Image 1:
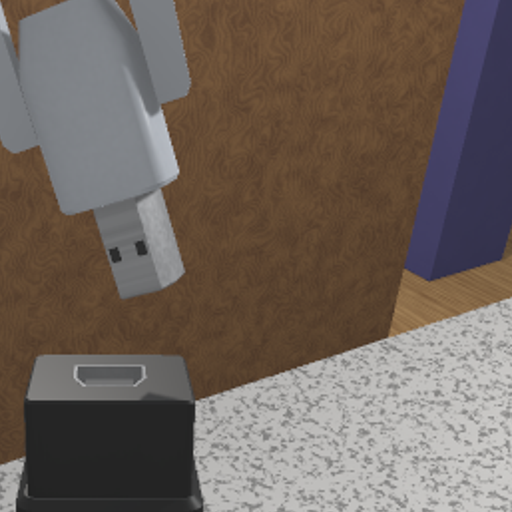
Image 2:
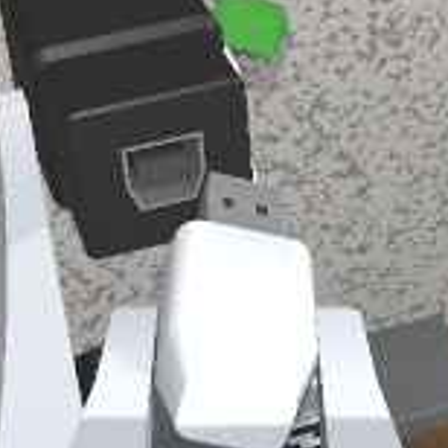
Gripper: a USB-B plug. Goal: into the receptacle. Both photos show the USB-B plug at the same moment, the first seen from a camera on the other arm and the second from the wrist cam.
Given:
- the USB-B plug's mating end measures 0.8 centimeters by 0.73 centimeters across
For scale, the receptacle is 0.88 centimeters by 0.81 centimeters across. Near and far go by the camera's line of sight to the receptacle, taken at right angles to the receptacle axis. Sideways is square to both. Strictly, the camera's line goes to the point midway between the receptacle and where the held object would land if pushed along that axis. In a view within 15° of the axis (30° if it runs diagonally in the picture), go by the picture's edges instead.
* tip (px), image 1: [149, 287]
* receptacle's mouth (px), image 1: [109, 376]
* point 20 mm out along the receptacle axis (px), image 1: [109, 222]
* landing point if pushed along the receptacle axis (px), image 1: [148, 373]
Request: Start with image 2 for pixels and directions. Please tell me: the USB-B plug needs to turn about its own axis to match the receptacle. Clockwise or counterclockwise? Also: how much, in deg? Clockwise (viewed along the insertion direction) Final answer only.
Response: 19° counterclockwise
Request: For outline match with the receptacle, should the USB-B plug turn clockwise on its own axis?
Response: no
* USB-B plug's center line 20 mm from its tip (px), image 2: [236, 315]
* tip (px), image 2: [236, 205]
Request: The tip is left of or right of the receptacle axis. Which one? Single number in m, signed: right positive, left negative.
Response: 0.0053
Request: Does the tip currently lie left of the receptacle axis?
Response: no
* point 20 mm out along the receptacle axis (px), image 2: [215, 269]
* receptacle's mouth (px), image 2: [165, 172]
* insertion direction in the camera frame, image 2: [-0.30, -0.51, 0.81]
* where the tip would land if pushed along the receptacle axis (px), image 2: [206, 153]
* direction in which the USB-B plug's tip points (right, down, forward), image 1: [0.30, 0.90, 0.31]
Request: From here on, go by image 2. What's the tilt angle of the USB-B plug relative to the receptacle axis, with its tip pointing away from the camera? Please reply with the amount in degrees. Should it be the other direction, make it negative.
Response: 8
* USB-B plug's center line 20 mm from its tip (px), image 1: [102, 132]
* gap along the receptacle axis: 0.0115 m
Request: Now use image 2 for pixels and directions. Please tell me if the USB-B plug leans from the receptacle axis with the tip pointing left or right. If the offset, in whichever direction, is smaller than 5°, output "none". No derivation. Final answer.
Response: right
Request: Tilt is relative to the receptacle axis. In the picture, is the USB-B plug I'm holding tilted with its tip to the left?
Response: No
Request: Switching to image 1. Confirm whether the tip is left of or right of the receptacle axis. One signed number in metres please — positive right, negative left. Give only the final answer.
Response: 0.0051
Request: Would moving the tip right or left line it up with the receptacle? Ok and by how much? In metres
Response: 0.0051 m left
